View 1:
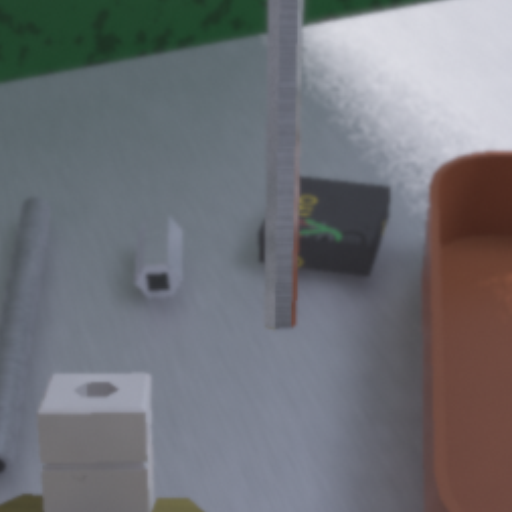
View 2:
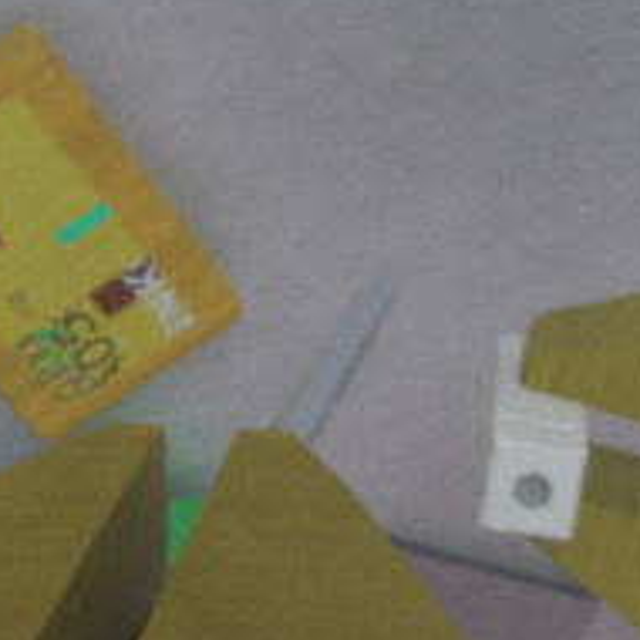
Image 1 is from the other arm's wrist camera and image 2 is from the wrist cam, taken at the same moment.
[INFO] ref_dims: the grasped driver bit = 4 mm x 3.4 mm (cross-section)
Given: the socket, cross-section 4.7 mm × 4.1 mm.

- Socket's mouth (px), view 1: (96, 389)
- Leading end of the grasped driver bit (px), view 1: (280, 327)
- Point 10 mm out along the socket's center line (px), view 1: (91, 294)
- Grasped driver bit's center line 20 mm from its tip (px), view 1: (283, 156)
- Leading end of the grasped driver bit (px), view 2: (383, 285)
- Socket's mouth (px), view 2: (532, 491)
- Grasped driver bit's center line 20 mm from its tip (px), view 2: (340, 355)
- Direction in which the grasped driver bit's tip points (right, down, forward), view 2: [0.15, -0.26, 0.95]
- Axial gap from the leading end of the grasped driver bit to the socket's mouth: 0 mm
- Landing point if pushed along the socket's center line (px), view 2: (383, 284)
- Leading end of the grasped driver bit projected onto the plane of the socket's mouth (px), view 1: (280, 329)
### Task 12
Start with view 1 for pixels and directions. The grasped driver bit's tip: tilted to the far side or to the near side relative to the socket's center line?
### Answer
Near side
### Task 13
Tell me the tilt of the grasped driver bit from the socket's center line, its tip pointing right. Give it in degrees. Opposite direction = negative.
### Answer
0
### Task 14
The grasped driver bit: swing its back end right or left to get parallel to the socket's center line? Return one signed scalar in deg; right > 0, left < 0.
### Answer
0
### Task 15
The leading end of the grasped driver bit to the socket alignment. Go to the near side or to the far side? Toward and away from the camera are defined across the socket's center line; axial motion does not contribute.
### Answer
Near side
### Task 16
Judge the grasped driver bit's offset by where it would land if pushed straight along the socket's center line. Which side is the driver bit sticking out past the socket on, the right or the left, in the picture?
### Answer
right
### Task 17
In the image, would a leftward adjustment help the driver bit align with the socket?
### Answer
Yes
